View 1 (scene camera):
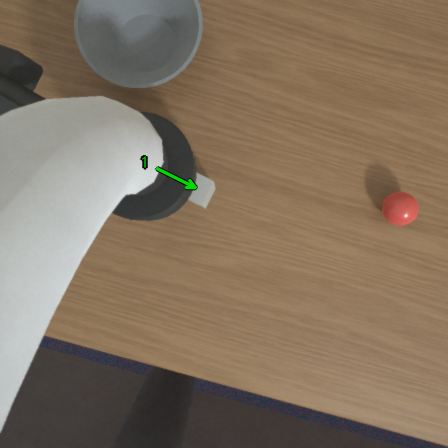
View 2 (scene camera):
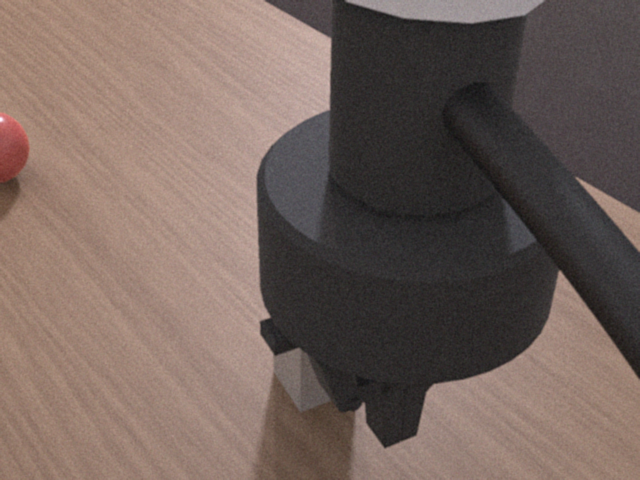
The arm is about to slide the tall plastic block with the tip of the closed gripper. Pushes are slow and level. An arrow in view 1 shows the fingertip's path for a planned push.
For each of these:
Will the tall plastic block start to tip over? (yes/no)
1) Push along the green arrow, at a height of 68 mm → yes
